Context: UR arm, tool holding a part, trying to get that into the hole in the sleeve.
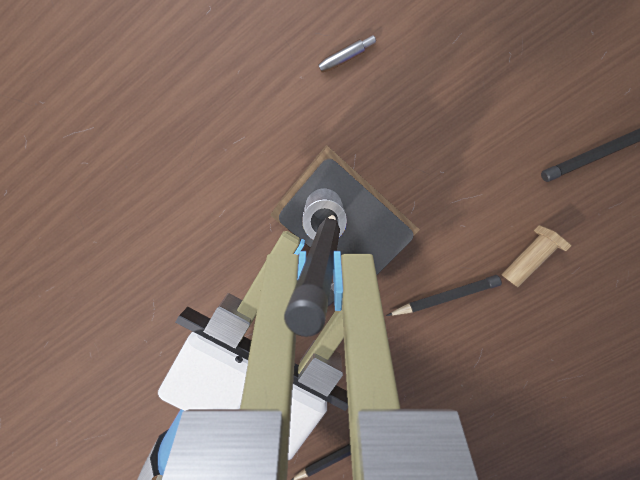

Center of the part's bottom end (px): [333, 215]
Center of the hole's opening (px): [324, 221]
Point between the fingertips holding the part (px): [319, 260]
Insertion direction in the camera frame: [0.00, -0.30, 0.95]
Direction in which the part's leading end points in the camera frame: [0.11, -0.31, 0.94]
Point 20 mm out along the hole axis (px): [325, 231]
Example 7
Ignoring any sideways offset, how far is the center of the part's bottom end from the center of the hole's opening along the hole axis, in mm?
Hard to tell when looking along the axis: probably 0 to 10 mm. A side view would help.
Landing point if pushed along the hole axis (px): [333, 215]
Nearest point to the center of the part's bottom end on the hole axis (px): [324, 221]
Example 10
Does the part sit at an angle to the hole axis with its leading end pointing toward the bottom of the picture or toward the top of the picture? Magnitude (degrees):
Up, 0.5 degrees
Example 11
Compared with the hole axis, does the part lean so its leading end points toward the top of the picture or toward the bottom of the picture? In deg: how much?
Up, 0.5 degrees
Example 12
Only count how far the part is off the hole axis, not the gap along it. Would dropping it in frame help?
Yes
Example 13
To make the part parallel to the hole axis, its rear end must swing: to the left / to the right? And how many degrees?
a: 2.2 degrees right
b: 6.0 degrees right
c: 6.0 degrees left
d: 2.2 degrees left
b
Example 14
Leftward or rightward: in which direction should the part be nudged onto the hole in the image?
Leftward
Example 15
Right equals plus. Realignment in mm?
-5 mm
